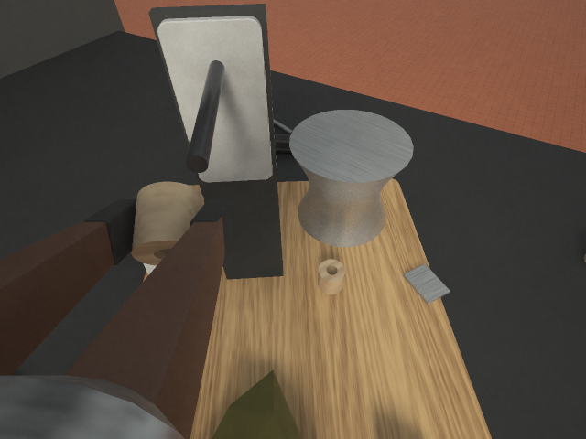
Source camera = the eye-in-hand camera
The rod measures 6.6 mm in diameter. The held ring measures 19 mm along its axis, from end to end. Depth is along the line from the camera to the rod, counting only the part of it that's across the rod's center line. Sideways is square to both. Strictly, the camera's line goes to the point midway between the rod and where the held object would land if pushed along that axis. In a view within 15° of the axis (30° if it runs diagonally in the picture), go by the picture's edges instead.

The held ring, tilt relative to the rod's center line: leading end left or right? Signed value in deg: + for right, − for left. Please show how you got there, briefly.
Leading end at (171, 198)
10 mm back along its center line: (170, 226)
If it were straight, that would be at (165, 222)
The difference has a component of 5.6 px right
At about 3.5 px/mm, that's 5.6 / 3.5 = 1.6 mm
Its back end leans asin(1.6 / 10) = 9° that way, so its leading end points left
Answer: -9
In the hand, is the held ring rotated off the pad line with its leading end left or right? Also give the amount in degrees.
Left, 7°
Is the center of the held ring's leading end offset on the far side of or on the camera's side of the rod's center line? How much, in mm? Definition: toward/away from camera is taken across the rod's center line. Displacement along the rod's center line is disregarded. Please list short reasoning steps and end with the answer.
Leading end at (171, 198), rod at (196, 164)
Gap along the axis ≈ 2.7 mm
Pushed straight on, it lands at (173, 192)
Its miss has a component of 33.2 px away from the camera
Scale that way ≈ 2.35 px/mm
Offset = 33.2 / 2.35 = 14.1 mm
Answer: Far side, 14.1 mm
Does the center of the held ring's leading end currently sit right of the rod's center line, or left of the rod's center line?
Left
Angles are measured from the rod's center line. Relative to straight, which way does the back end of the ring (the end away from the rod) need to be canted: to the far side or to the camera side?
Camera side
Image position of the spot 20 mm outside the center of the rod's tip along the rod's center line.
(186, 212)
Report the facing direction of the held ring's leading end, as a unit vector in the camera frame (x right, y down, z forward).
[-0.12, -0.88, 0.45]
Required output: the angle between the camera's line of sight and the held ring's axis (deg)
59°
